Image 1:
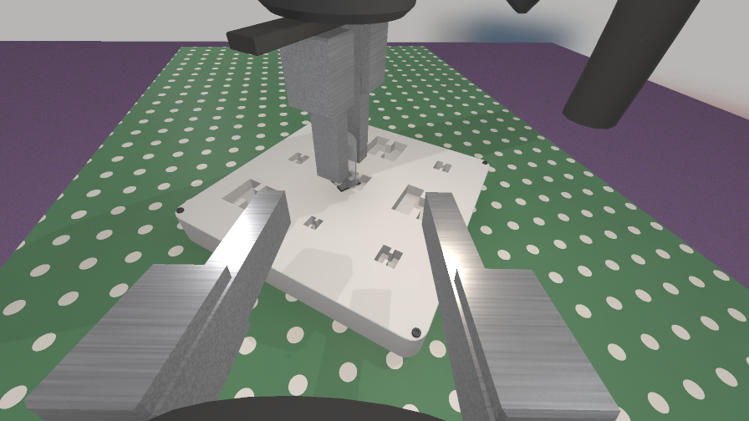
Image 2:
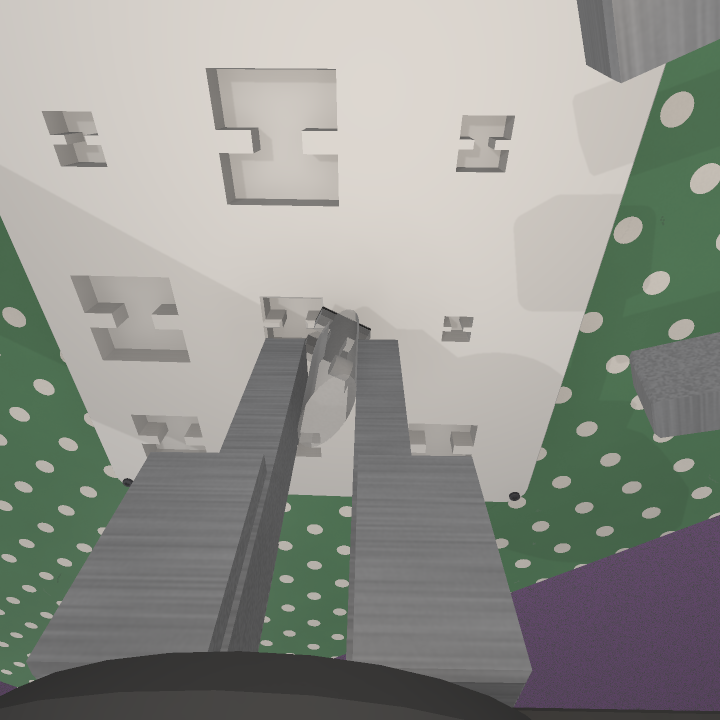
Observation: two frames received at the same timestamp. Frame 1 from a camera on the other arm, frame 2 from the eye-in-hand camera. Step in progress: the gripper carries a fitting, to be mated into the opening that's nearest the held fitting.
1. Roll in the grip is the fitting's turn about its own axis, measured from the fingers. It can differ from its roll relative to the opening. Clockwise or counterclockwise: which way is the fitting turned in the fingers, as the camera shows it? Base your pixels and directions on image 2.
clockwise
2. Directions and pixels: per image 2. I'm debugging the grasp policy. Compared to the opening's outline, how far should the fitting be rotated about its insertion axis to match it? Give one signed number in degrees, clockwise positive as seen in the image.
-27°
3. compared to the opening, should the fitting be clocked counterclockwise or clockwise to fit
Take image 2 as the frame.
counterclockwise
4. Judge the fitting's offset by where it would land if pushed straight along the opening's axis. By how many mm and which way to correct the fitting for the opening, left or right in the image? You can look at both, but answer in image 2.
16 mm left
